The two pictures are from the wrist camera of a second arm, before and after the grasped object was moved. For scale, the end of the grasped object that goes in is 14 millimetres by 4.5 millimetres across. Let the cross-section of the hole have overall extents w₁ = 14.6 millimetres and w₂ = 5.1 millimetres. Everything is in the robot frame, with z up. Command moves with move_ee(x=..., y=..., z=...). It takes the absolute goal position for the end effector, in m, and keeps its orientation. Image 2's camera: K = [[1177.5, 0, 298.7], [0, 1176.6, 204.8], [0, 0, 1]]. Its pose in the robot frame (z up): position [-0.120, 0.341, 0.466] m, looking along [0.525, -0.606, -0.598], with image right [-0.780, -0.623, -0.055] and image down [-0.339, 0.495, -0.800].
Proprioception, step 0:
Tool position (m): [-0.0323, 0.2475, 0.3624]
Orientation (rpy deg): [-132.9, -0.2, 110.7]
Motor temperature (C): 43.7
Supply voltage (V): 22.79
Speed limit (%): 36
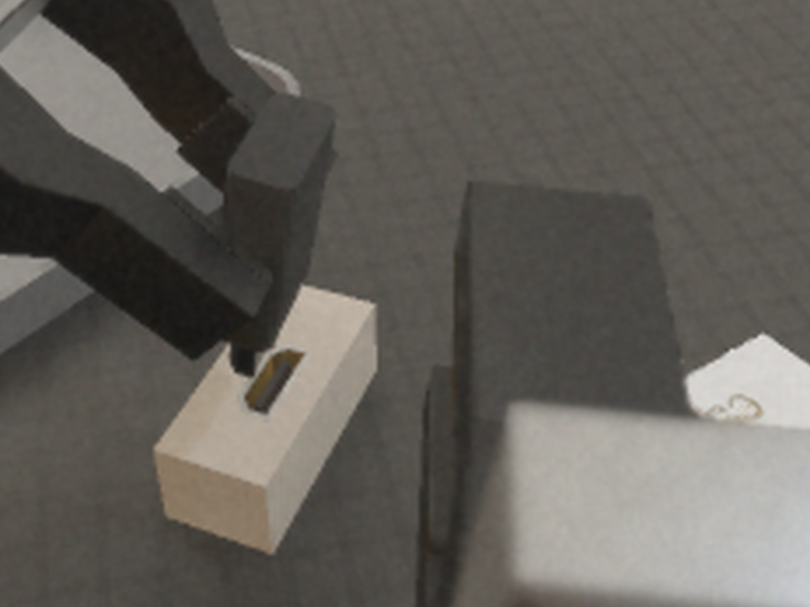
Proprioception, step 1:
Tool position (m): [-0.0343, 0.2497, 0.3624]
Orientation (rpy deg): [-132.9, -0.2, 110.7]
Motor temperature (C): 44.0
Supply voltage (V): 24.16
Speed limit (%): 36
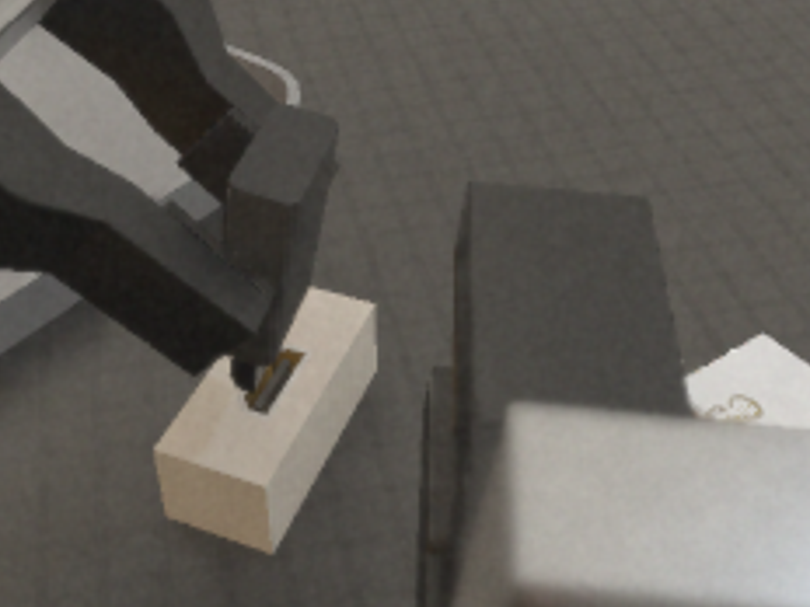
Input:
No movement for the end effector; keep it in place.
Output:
move_ee(x=-0.0343, y=0.2497, z=0.3624)
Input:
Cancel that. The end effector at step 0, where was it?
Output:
[-0.0323, 0.2475, 0.3624]
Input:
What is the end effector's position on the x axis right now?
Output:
-0.0343
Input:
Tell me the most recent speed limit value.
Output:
36%
